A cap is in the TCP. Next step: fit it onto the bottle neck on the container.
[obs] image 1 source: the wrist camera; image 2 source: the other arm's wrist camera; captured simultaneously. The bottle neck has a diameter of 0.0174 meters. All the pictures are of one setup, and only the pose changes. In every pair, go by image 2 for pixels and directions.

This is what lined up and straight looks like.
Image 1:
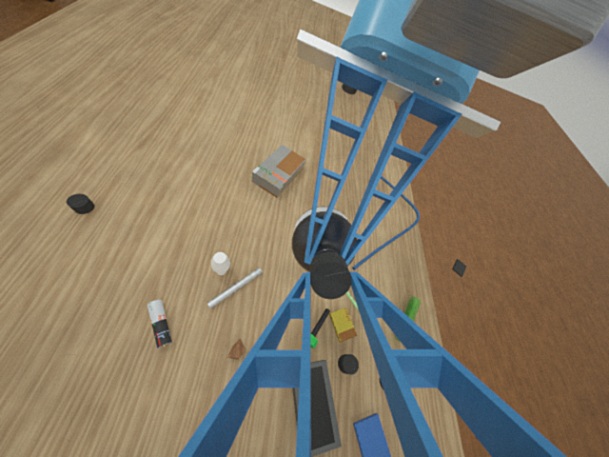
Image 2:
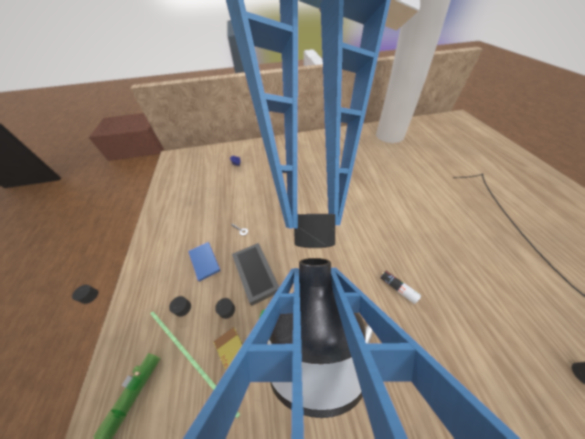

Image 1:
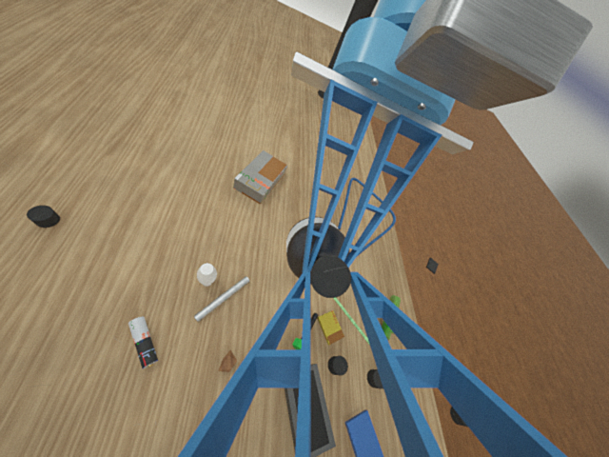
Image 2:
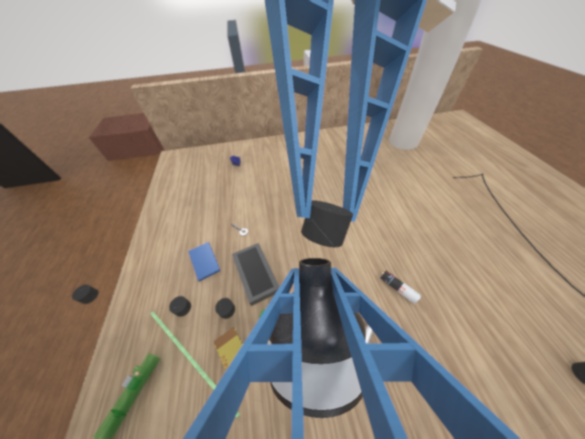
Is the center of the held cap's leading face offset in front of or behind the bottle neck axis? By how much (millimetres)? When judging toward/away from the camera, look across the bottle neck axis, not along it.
6.0 mm in front

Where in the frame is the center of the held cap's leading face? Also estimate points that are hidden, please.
[321, 237]

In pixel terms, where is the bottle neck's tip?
[314, 261]

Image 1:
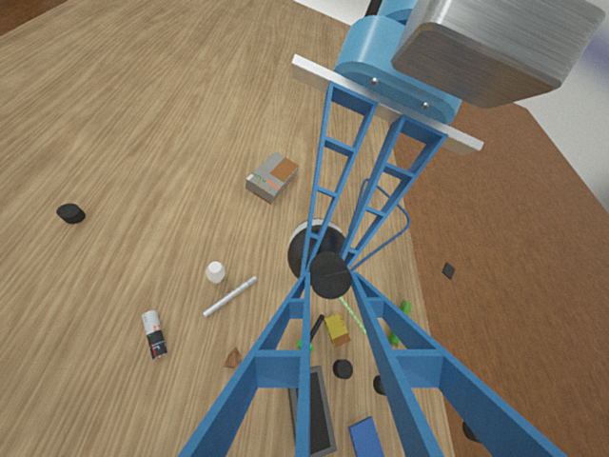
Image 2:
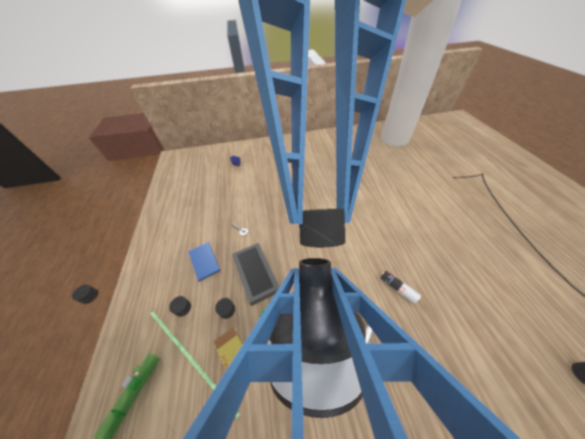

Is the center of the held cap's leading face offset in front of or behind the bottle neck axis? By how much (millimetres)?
10.5 mm in front

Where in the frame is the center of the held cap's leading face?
[322, 242]

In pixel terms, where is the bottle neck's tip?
[314, 261]

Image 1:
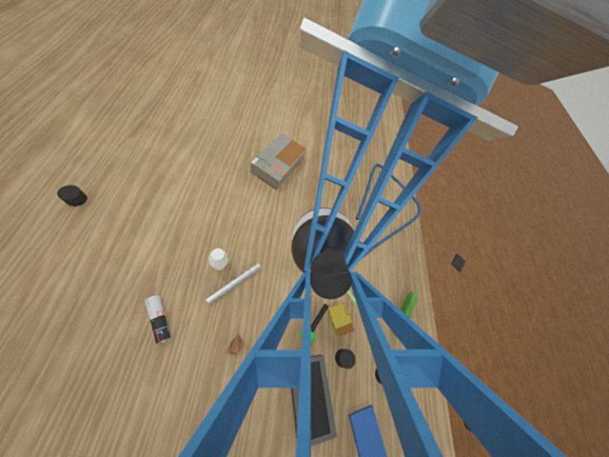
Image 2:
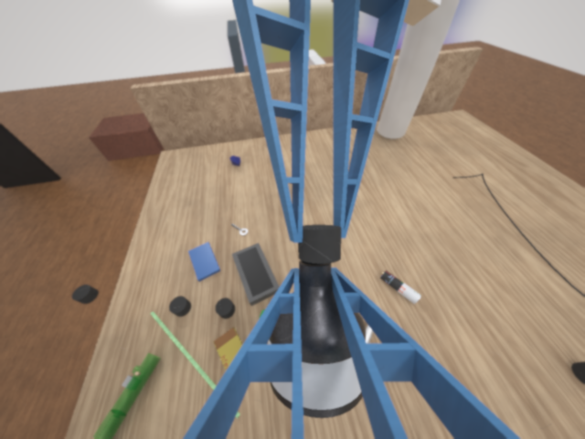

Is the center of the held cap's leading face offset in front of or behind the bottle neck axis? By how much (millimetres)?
4.0 mm in front

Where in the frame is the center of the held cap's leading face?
[319, 257]

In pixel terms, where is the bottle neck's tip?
[314, 261]

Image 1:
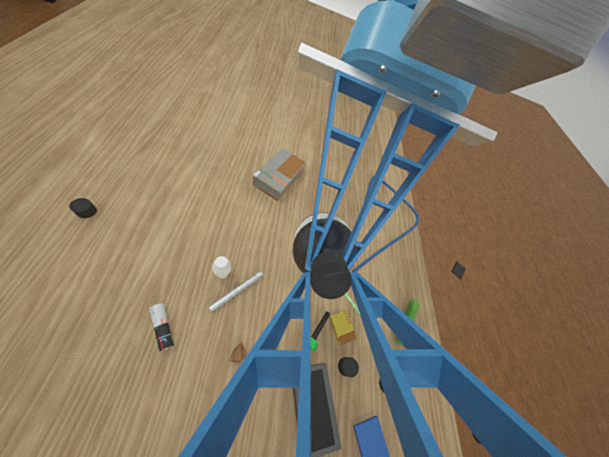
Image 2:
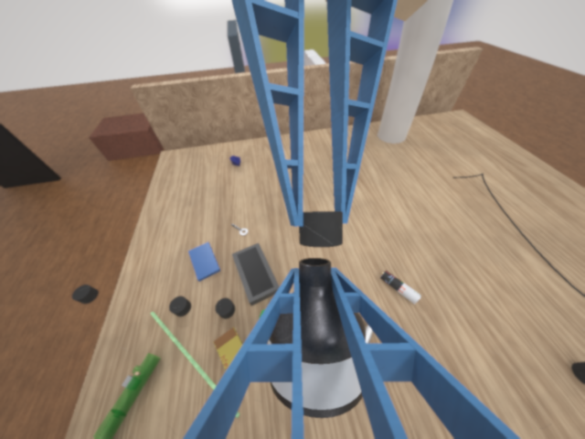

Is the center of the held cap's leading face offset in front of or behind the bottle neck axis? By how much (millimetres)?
4.9 mm in front

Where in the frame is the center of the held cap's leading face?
[320, 243]

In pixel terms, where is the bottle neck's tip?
[314, 261]

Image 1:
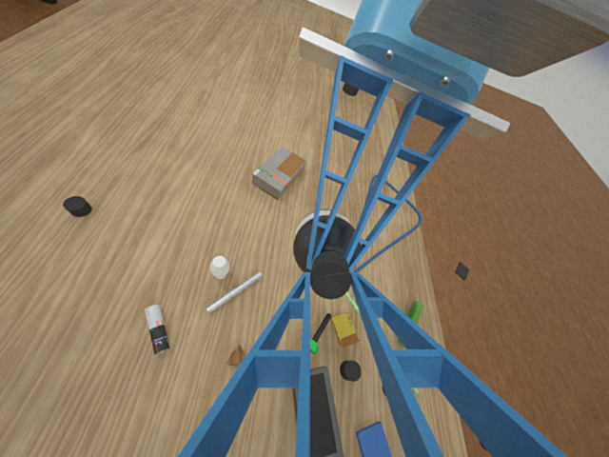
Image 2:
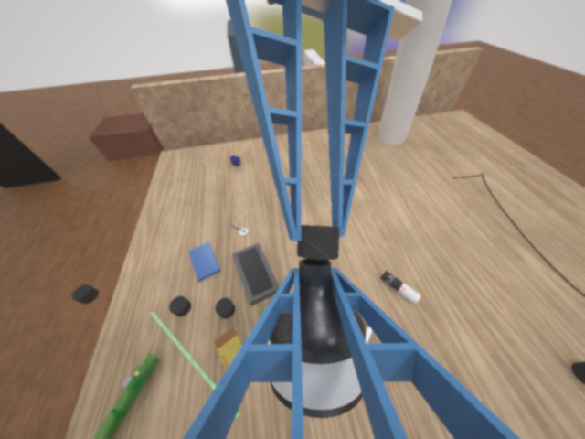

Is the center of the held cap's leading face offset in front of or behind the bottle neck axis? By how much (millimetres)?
1.3 mm in front

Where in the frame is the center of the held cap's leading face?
[317, 256]

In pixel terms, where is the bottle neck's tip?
[314, 261]
